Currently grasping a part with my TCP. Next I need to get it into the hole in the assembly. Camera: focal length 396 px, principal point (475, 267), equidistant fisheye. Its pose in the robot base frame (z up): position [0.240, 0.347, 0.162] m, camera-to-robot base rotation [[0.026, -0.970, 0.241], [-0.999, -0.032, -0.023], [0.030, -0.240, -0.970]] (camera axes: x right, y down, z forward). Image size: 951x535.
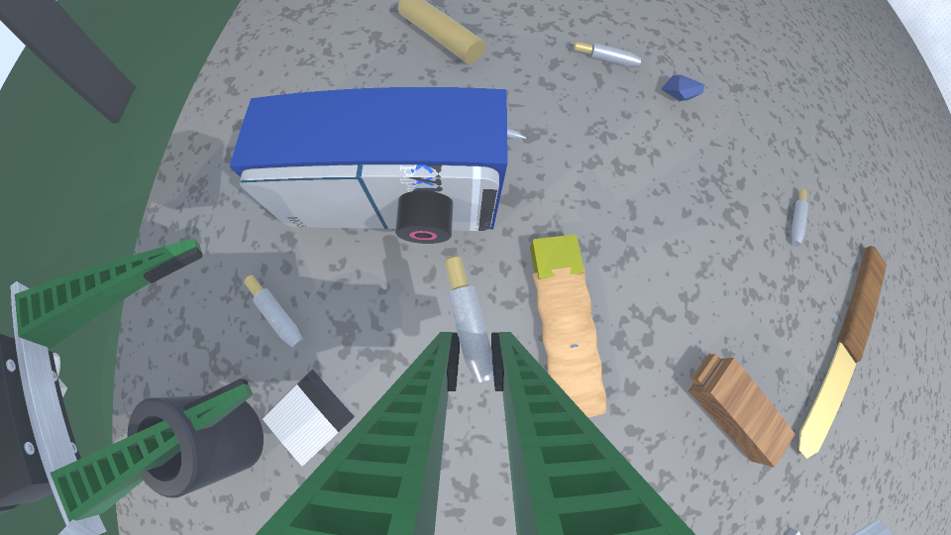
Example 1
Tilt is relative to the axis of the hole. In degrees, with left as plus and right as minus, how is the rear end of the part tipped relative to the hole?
-16°

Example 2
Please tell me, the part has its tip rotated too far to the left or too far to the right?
Too far to the left.

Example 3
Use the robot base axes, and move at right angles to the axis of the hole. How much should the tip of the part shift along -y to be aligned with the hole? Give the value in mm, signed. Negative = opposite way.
-10.0

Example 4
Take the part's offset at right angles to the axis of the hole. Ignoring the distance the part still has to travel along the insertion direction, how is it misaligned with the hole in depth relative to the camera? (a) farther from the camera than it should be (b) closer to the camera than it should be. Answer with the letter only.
b

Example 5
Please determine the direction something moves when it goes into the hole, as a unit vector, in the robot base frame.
[1.00, 0.00, 0.00]

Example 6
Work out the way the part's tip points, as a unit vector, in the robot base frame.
[0.96, 0.28, -0.01]

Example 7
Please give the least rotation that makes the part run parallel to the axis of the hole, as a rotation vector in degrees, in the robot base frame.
[0, 0, -16]
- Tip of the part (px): (452, 257)
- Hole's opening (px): (423, 235)
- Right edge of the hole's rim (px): (432, 236)
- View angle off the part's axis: 74 degrees
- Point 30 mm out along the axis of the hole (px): (418, 326)
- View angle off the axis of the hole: 72 degrees
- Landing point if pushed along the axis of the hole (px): (453, 233)
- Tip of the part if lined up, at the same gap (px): (421, 258)
